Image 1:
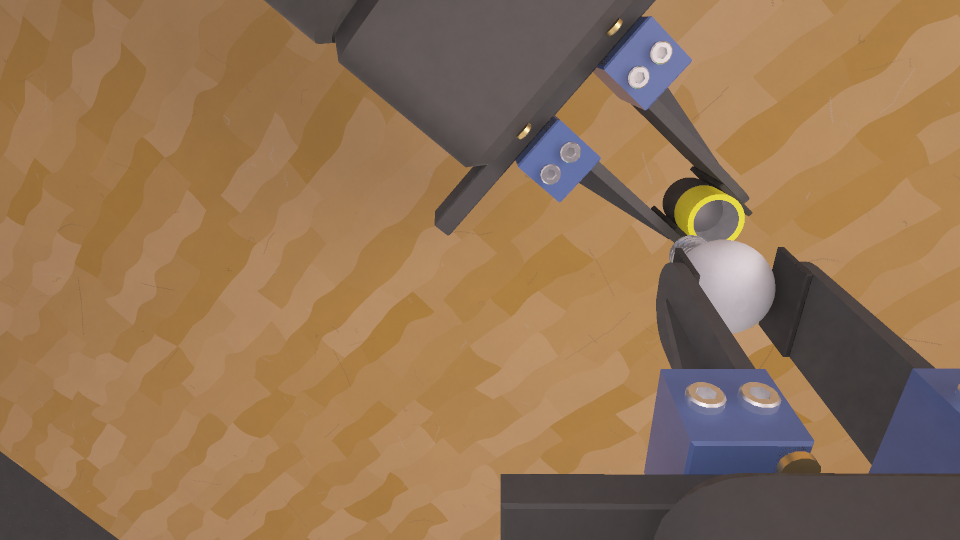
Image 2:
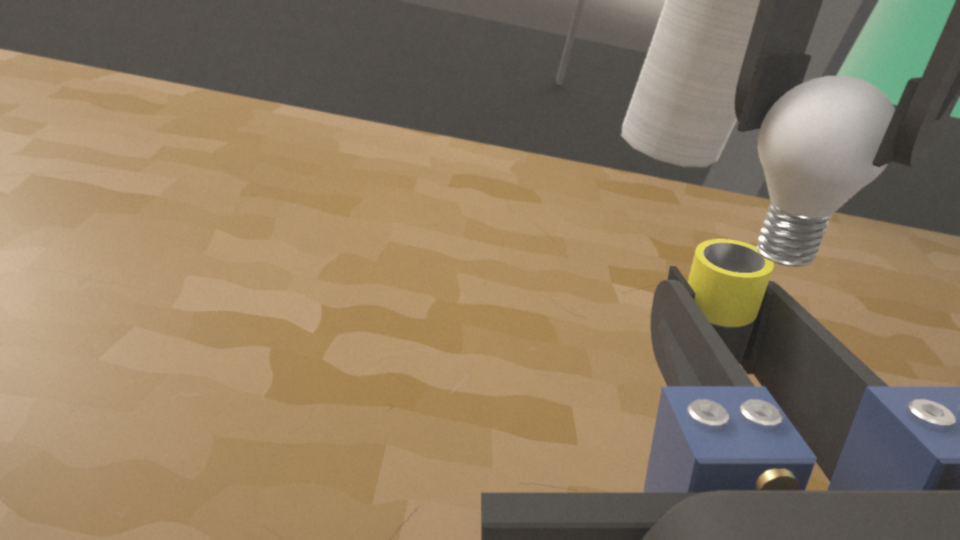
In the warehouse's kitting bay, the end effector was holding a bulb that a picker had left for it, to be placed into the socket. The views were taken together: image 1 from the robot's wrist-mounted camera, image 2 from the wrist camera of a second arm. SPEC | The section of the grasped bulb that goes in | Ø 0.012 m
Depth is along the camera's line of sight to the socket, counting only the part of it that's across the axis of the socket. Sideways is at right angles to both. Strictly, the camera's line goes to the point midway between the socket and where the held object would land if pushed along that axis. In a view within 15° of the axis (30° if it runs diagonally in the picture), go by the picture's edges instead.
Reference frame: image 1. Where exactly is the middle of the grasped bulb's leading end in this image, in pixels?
[688, 254]
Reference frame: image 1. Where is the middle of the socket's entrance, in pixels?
[716, 221]
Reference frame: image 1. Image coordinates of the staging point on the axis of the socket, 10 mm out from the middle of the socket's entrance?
[729, 231]
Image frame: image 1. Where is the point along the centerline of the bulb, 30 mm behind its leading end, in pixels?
[728, 292]
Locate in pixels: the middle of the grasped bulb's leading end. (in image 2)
[784, 253]
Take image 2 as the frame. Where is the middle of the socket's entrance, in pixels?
[733, 257]
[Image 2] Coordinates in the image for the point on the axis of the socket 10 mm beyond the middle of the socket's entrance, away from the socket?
[745, 216]
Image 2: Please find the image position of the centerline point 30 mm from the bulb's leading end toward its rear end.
[831, 119]
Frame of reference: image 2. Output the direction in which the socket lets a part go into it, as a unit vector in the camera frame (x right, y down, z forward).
[0.00, 0.84, 0.55]
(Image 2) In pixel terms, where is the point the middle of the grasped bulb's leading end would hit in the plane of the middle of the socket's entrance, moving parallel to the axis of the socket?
[784, 254]
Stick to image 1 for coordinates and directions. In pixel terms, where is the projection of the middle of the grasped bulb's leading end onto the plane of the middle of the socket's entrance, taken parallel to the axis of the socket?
[688, 253]
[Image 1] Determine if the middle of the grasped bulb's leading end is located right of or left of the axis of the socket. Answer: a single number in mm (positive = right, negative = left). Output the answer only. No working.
-6.6
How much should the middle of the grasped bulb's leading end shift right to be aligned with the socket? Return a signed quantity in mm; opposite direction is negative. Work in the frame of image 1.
6.6
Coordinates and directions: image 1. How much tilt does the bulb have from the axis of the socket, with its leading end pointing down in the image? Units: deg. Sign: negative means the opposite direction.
0
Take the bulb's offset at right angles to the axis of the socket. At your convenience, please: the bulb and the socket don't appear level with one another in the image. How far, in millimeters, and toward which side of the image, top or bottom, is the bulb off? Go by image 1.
Toward the bottom, 9.7 mm
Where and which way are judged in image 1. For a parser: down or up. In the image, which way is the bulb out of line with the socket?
down
